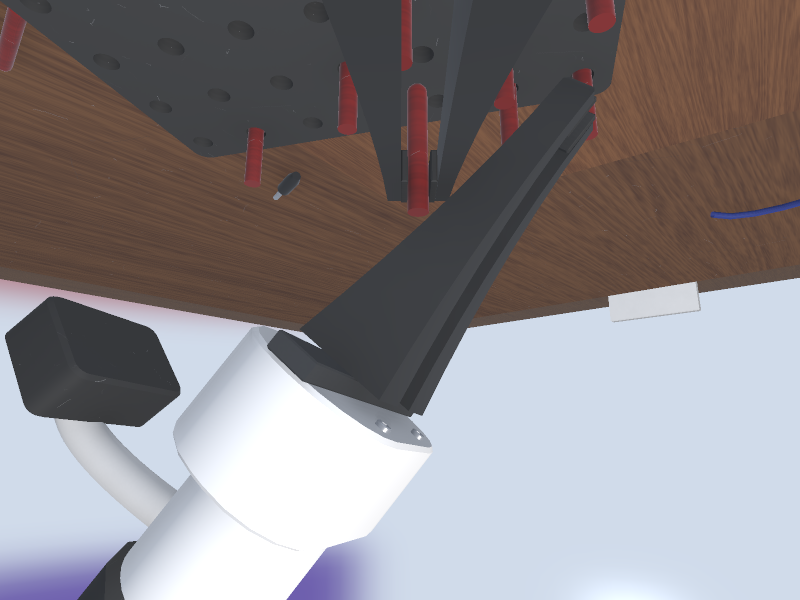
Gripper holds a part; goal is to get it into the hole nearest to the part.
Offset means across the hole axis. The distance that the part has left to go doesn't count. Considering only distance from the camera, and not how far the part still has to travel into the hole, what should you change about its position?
Move it farther from the camera
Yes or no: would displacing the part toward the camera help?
No
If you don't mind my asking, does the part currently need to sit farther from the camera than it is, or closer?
farther
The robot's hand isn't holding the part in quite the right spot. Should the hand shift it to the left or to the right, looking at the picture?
It should shift it to the right.
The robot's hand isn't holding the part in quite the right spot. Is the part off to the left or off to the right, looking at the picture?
It's off to the left.
